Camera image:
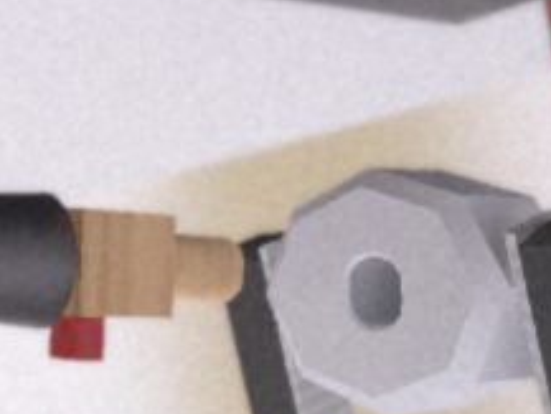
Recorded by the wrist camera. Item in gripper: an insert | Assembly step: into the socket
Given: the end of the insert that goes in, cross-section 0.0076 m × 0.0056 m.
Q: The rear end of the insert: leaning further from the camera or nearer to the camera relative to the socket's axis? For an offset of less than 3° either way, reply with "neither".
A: neither
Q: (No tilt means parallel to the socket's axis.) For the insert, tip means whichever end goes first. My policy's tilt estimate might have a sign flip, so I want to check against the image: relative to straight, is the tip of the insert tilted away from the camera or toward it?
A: The tip is tilted away from the camera.
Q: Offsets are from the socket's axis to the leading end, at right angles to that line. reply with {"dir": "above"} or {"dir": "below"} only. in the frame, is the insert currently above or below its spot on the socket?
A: {"dir": "above"}
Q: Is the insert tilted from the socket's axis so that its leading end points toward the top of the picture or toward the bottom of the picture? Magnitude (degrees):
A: down, 3°
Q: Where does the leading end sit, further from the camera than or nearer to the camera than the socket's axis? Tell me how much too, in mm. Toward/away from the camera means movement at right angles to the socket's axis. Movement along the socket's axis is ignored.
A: further, 11 mm
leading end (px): (222, 269)
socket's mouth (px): (372, 291)
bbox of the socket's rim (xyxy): [346, 256, 399, 326]
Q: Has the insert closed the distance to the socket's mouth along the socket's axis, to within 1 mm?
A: no
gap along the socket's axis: 11 mm
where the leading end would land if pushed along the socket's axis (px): (279, 267)
